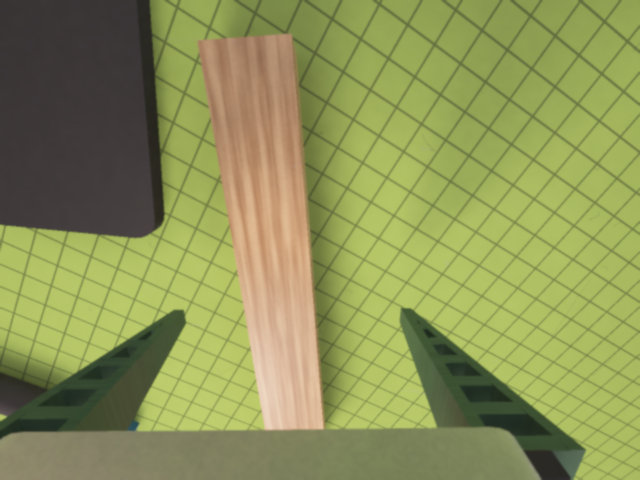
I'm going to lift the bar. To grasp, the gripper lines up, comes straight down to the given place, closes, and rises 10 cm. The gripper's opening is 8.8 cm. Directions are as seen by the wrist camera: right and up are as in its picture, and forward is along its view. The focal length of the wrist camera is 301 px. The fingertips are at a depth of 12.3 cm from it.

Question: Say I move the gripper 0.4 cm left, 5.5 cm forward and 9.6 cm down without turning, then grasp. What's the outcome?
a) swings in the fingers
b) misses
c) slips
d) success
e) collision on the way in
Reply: b

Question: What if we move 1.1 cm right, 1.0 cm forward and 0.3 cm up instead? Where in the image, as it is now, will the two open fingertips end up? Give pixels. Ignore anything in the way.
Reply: (220, 303) and (418, 302)

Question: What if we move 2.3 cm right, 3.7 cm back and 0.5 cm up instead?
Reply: (208, 331) and (515, 328)

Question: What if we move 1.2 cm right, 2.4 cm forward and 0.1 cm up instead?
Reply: (231, 302) and (411, 301)

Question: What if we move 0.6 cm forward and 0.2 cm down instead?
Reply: (192, 317) and (396, 316)
